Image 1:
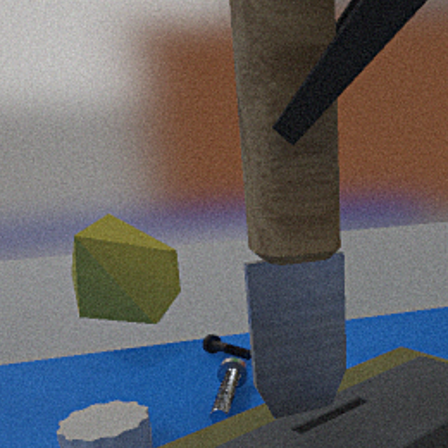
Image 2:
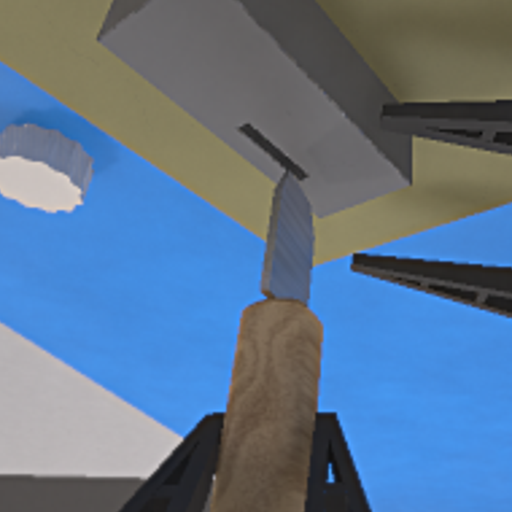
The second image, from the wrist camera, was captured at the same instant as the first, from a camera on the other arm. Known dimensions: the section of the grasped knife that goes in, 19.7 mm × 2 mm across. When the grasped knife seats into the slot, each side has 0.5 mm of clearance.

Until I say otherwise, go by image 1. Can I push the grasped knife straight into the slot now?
Not yet. Roll the grasped knife 18 degrees anticlockwise, as seen from its rear end. Move the grasped knife 6.2 mm to the right and 5.7 mm further from the camera. Then guide it straight in.
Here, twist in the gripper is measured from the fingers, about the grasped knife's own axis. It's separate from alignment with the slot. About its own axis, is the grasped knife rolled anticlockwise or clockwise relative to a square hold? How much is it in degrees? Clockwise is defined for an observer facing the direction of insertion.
Anticlockwise, 18 degrees
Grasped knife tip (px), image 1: (303, 411)
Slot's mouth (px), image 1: (332, 413)
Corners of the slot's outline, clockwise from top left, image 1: (291, 428), (360, 396), (369, 400), (301, 433)
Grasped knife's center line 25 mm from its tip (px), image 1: (297, 295)
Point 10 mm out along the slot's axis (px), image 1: (330, 371)
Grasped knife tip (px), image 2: (298, 187)
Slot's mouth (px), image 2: (275, 154)
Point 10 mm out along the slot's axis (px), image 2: (269, 189)
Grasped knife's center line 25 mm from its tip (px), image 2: (288, 280)
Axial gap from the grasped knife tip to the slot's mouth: 3.9 mm
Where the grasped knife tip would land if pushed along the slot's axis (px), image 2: (300, 174)
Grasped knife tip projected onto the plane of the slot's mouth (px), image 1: (304, 427)
